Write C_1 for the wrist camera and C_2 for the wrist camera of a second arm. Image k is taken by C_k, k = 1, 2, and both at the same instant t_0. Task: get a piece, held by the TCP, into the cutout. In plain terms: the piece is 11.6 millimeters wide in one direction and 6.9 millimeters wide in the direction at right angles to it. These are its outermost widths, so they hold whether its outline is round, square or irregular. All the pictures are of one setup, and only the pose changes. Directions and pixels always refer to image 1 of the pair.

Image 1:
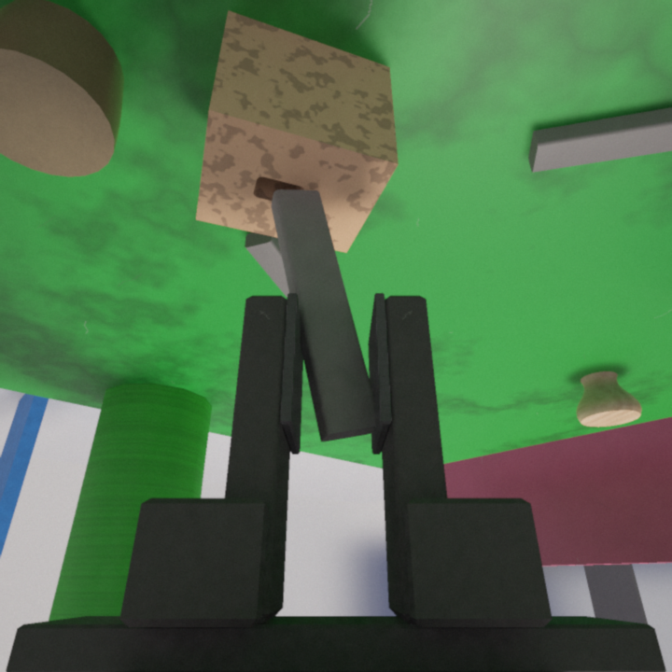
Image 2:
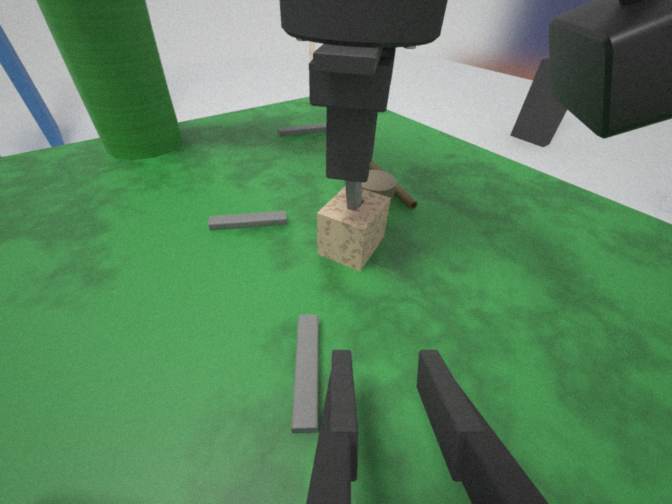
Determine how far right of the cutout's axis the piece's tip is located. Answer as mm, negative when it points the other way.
4

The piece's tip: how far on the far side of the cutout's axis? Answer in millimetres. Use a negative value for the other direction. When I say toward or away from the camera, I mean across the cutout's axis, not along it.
0

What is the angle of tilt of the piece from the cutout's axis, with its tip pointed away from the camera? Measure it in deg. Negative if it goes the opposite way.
-3

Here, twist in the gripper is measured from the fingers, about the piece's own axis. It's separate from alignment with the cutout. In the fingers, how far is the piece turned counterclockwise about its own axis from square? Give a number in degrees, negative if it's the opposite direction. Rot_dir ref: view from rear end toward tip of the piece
-16
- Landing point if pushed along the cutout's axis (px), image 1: [295, 195]

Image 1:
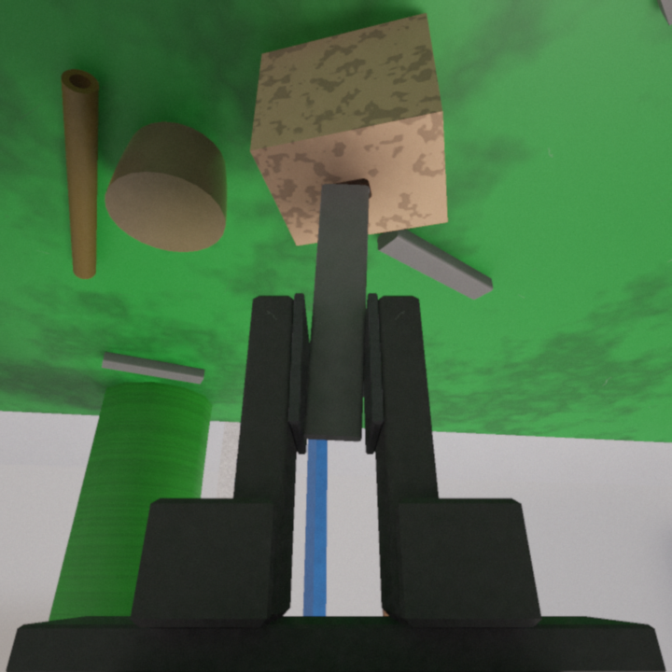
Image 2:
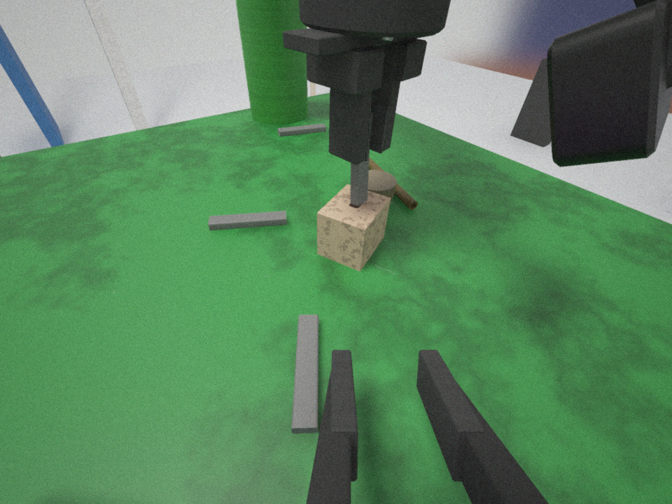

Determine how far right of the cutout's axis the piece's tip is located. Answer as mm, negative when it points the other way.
0

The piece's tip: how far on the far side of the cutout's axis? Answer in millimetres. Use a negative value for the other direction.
-1

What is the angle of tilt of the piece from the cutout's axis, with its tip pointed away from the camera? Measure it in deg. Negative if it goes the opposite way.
-7

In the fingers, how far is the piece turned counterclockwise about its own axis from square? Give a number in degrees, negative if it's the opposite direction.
0
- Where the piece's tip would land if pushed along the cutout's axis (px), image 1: [345, 188]

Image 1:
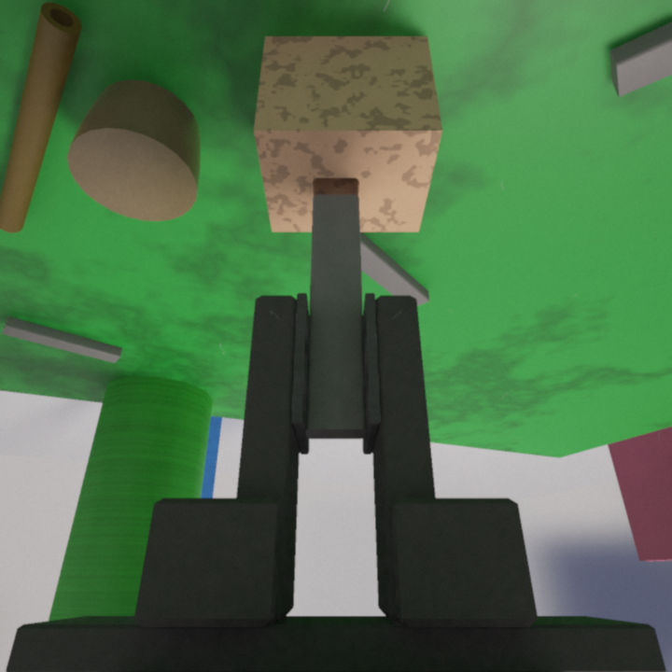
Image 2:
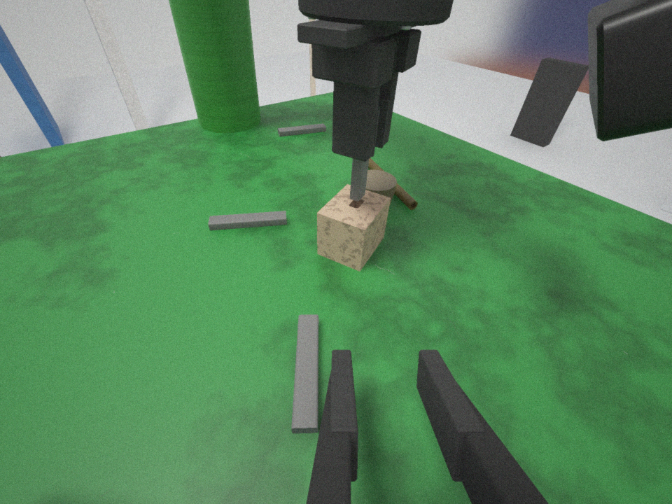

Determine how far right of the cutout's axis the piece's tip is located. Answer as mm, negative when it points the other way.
0

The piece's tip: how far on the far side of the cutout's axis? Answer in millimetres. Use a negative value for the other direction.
0

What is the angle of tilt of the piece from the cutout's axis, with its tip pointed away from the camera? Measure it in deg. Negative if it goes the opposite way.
0

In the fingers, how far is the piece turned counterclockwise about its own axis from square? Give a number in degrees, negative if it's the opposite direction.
0
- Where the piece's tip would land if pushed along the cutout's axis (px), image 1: [336, 188]
